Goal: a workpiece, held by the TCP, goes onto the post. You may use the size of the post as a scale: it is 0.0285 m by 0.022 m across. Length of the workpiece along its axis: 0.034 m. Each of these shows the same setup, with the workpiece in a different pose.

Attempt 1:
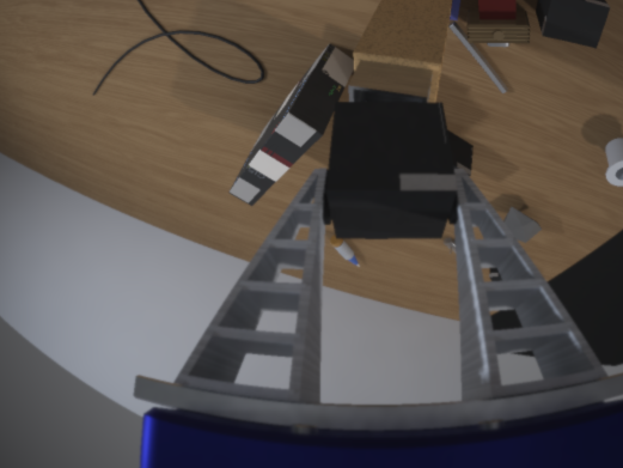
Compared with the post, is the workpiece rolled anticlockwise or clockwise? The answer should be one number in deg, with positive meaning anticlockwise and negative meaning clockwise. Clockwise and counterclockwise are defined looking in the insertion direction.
0

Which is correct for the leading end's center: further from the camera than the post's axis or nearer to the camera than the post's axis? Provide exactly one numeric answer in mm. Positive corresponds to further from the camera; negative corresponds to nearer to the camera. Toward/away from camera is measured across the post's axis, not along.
-3.4

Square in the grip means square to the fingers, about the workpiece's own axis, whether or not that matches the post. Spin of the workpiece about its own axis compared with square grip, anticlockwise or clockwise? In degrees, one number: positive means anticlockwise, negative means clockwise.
0

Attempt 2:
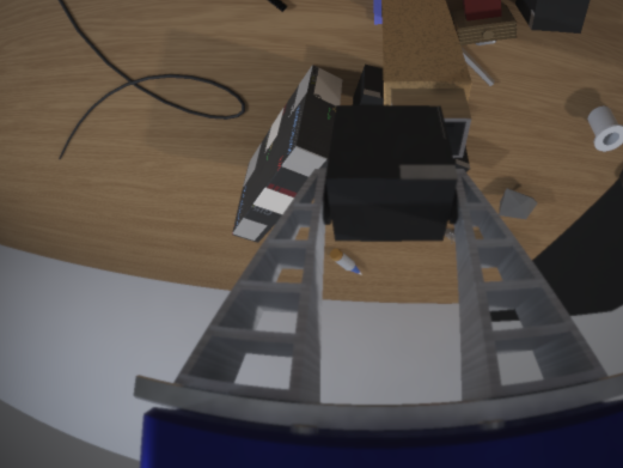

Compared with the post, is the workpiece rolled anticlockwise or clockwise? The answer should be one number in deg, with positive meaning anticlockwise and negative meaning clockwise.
-2

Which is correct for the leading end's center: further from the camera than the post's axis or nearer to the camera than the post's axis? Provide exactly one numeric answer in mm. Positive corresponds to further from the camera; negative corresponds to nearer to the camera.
-8.9

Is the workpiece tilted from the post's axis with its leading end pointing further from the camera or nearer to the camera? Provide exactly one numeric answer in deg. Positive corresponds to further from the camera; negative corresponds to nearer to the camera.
9

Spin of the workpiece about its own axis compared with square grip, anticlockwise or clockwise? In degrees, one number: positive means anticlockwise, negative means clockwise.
0

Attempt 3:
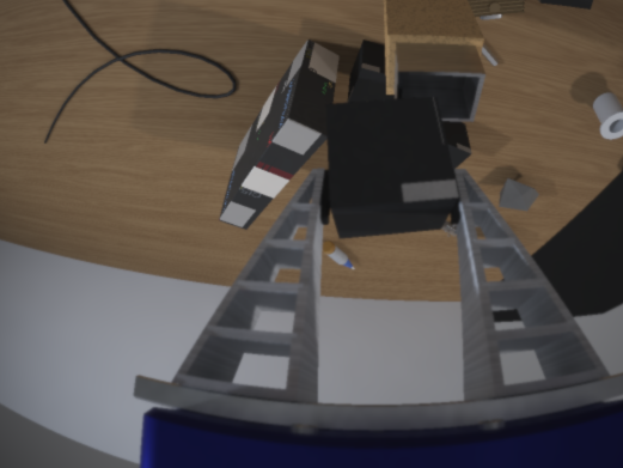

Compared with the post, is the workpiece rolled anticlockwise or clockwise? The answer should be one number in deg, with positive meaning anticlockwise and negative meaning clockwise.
0

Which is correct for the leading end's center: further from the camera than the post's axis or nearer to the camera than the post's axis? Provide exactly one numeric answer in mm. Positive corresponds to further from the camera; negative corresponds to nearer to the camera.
4.7

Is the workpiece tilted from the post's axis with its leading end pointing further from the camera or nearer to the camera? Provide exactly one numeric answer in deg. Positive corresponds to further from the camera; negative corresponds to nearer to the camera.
-11

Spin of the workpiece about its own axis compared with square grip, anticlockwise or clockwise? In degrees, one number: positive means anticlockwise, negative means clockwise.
0

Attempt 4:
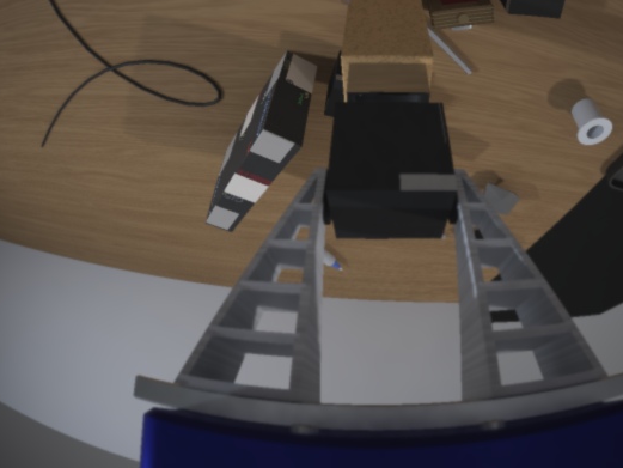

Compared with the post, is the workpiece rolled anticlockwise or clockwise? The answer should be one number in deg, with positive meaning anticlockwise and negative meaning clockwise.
0

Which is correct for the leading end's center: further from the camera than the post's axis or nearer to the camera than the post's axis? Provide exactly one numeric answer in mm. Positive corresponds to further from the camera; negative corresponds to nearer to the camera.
0.0

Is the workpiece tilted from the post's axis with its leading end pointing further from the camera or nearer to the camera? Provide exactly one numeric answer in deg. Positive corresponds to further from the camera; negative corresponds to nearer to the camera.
0

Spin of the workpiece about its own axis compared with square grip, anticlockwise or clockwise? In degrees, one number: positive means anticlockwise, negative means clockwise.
0
